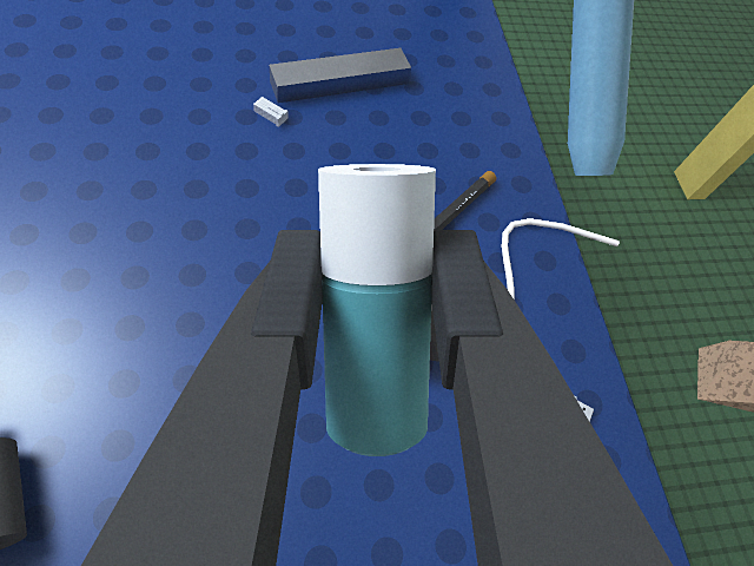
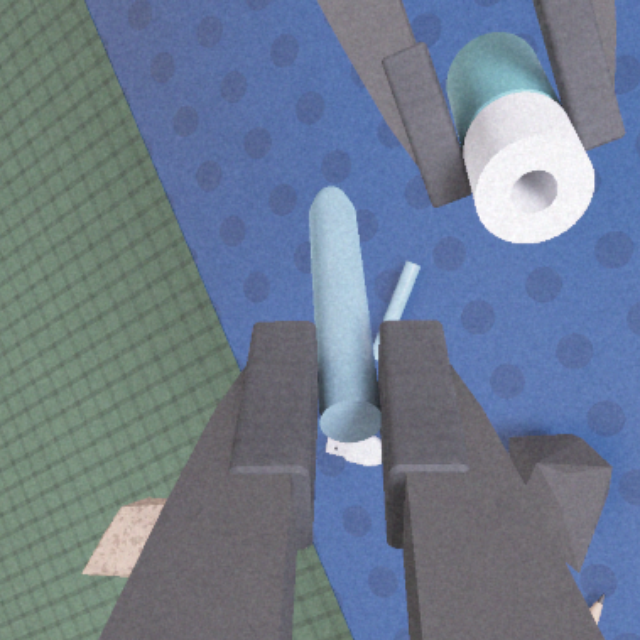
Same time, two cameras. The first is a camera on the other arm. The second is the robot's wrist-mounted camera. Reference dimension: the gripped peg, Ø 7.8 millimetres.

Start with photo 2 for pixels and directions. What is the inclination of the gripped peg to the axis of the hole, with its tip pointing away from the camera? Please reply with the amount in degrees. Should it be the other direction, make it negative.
-3
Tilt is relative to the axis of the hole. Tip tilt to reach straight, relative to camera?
3° away from the camera.
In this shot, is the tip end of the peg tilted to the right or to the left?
It's tilted to the left.
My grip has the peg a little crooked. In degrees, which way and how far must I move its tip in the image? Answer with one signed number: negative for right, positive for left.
-3°
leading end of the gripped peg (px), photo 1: [593, 174]
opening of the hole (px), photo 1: [377, 169]
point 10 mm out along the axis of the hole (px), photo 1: [377, 107]
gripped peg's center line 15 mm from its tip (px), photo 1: [599, 67]
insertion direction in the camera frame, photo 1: [0.00, 0.96, 0.29]
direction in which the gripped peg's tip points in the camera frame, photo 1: [0.04, 0.97, 0.24]
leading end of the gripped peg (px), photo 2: [330, 200]
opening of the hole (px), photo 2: [534, 192]
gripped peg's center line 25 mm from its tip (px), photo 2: [339, 289]
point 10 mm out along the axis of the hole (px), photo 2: [545, 222]
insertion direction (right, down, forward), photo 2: [-0.01, -0.69, 0.73]
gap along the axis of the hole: 0.3 mm
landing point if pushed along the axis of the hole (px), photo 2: [330, 199]
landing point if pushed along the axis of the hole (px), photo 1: [593, 176]
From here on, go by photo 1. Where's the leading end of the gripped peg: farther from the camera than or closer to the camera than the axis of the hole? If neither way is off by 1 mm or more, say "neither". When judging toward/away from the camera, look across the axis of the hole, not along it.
closer
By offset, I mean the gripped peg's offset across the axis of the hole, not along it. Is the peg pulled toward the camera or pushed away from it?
pulled
